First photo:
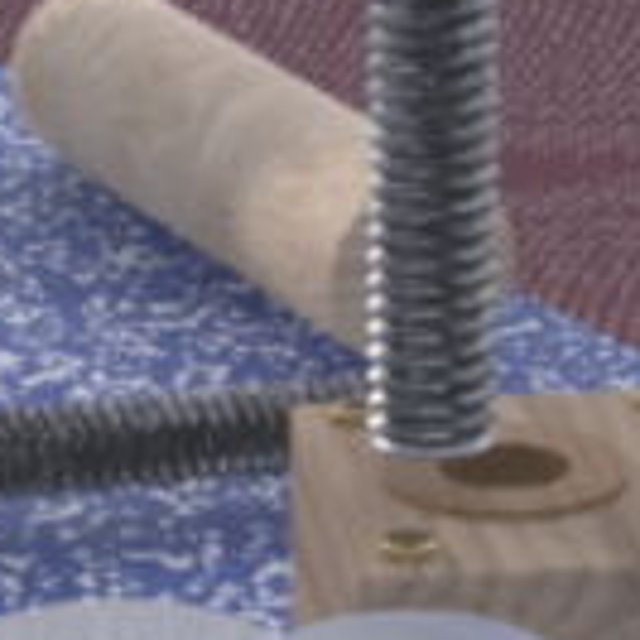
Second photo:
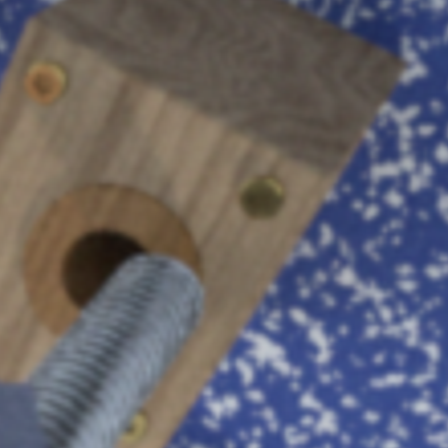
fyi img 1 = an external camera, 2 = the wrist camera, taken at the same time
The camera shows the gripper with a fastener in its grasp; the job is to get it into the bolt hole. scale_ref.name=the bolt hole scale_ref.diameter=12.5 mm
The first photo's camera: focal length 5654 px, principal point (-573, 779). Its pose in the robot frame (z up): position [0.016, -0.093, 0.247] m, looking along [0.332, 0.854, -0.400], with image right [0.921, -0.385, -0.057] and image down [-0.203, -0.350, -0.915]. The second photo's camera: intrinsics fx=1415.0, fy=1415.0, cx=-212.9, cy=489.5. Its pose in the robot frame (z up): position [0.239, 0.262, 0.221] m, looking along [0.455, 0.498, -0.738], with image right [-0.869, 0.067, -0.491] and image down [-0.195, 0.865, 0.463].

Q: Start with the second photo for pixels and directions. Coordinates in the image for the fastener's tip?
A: (158, 297)

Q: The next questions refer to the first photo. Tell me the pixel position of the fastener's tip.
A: (433, 442)

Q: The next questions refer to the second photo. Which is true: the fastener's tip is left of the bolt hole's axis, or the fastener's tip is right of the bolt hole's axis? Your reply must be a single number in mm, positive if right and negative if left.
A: +7.6

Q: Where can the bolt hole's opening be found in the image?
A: (108, 276)

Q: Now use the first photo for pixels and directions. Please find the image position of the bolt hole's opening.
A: (504, 465)

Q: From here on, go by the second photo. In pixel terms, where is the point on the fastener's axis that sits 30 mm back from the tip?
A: (72, 408)

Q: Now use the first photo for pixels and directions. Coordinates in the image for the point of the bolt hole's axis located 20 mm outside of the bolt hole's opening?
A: (508, 262)

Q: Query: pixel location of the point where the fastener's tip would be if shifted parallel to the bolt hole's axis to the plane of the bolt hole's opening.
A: (432, 479)

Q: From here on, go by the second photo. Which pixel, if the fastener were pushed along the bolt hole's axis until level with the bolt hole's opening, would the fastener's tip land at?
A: (167, 286)

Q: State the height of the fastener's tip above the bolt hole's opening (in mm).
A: 3.7 mm

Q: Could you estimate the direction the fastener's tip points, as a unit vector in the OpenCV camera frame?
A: [0.49, -0.49, 0.72]

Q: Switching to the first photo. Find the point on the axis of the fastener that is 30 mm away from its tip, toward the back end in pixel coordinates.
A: (432, 129)

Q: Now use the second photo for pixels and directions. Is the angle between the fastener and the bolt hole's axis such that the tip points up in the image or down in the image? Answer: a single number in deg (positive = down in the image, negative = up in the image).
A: -2.2

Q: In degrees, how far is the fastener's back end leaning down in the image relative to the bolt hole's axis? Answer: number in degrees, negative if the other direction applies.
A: +2.2
